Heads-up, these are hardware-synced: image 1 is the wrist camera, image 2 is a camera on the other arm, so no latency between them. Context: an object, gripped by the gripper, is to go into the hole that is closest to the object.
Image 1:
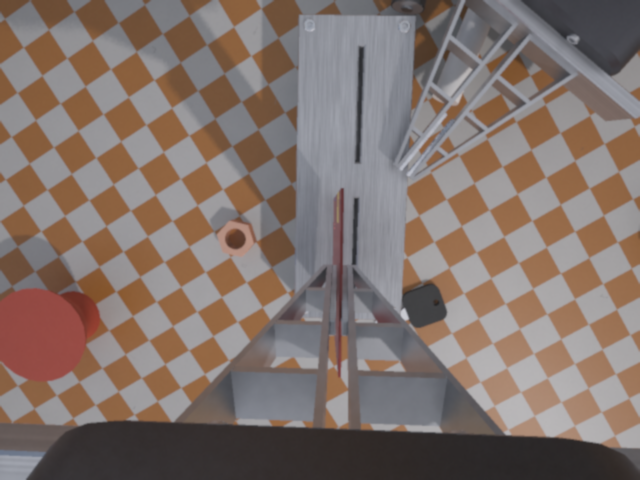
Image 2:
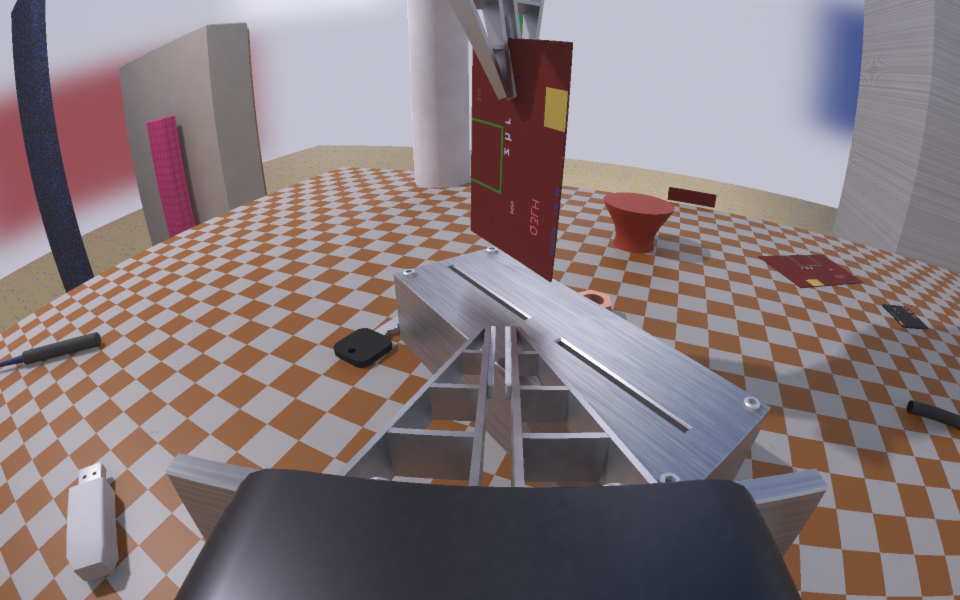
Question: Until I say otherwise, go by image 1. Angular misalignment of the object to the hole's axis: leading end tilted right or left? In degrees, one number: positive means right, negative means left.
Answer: -1
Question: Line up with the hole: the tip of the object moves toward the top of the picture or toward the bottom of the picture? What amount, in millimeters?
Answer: Down, 1.0 mm
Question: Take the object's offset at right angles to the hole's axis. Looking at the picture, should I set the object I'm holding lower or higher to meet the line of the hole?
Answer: lower
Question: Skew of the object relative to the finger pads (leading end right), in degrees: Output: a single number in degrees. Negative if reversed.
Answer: -2
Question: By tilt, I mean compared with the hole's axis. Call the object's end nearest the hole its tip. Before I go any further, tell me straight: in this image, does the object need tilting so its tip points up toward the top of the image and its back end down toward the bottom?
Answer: Yes
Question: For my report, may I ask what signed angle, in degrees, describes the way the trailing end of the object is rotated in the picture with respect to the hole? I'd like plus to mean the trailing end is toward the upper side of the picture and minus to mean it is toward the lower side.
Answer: +4°
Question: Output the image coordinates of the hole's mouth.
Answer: [354, 251]
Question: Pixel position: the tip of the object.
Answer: [333, 254]
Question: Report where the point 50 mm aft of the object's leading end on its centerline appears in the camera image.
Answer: [336, 267]
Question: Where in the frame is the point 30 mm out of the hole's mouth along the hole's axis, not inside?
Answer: [357, 263]
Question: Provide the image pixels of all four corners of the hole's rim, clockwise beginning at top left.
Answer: [354, 197], [358, 198], [355, 304], [350, 303]
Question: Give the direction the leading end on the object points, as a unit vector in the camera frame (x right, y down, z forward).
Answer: [0.01, -0.06, 1.00]
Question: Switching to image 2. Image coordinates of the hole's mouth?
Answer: [484, 289]
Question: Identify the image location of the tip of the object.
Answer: [507, 253]
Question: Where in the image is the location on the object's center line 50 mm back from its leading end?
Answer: [512, 134]
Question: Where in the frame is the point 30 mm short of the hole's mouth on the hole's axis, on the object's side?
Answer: [484, 220]
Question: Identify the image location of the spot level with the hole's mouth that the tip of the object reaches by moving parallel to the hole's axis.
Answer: [506, 283]
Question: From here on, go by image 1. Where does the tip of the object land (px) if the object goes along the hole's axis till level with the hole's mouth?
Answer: [333, 249]
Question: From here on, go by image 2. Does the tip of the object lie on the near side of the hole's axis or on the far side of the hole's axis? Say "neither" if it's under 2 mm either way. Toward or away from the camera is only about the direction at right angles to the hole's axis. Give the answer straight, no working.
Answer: Far side
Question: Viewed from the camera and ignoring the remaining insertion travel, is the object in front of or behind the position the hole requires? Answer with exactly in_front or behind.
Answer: behind
